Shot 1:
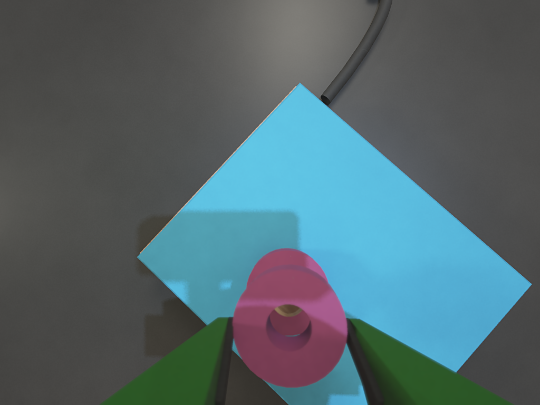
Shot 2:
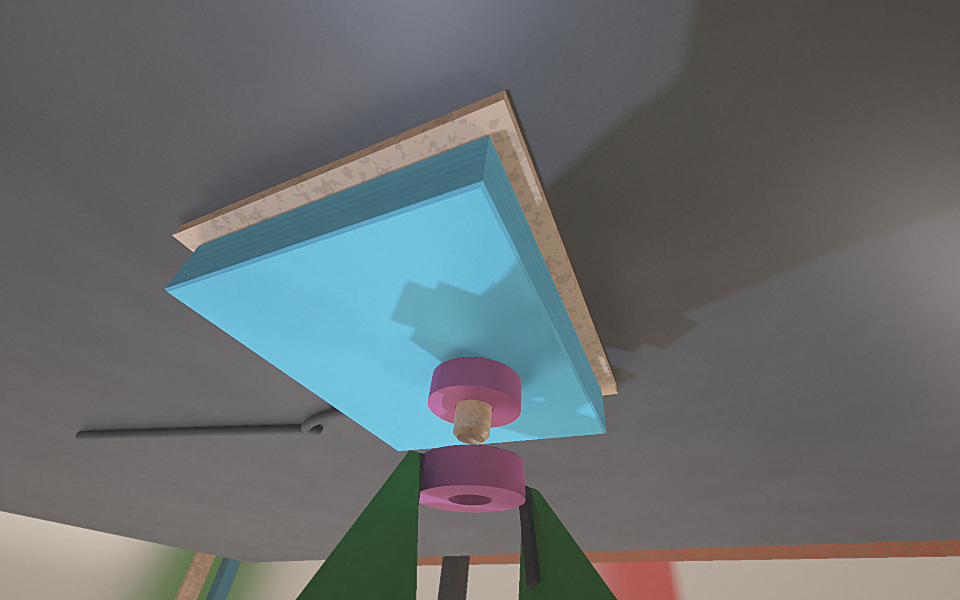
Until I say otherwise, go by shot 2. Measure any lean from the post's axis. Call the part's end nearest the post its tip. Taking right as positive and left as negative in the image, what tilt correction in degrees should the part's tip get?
4°

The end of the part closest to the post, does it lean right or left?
It leans left.

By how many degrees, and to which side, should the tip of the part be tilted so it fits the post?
4° to the right

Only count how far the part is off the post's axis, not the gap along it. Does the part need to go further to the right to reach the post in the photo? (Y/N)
N

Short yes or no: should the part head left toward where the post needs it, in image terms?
Yes

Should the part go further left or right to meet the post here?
left

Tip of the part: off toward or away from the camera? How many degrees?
Toward, 2°

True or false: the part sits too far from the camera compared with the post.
False

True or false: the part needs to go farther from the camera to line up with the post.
True

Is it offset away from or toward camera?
Toward
